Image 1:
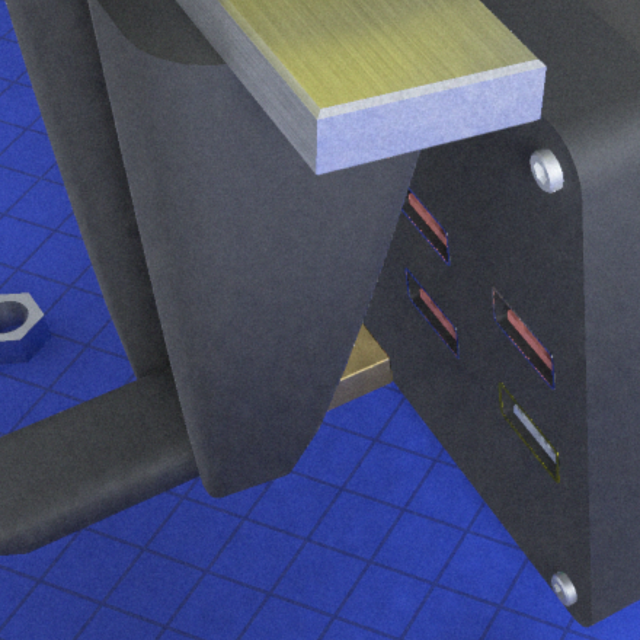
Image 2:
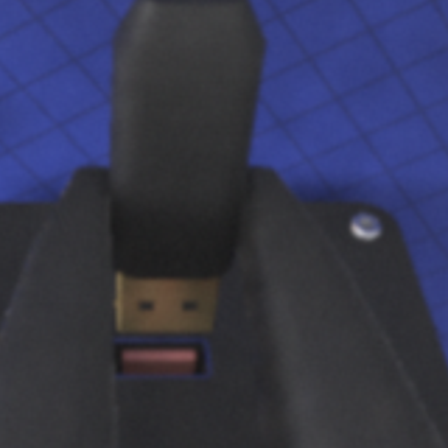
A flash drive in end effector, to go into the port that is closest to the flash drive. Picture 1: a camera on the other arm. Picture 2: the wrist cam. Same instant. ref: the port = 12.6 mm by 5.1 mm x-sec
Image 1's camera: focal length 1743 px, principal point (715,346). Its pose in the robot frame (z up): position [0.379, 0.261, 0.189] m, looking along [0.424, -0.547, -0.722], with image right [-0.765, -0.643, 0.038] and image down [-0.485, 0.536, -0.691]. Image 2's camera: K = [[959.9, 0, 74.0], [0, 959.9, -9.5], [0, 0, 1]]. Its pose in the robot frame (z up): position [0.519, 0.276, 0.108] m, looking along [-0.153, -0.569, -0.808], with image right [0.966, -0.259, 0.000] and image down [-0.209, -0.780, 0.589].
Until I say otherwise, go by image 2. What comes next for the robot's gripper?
It's lined up and straight, so push it straight in.

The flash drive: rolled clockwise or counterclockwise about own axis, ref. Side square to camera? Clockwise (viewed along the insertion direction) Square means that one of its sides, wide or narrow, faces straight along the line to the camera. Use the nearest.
counterclockwise
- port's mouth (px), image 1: (432,313)
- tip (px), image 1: (369,340)
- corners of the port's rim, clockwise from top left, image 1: (406,269), (455,329), (458,357), (410,297)
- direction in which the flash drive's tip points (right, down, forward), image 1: [0.82, -0.39, 0.42]
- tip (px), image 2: (164,317)
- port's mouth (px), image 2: (159,358)
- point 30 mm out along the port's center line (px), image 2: (173,205)
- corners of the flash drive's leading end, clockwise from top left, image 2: (116,302), (209,302), (213,333), (117,333)
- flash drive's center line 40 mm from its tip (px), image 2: (185,82)
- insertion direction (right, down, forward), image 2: [0.00, 0.81, 0.59]
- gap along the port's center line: 8.7 mm
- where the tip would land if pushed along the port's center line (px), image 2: (160,357)
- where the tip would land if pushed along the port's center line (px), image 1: (431,313)
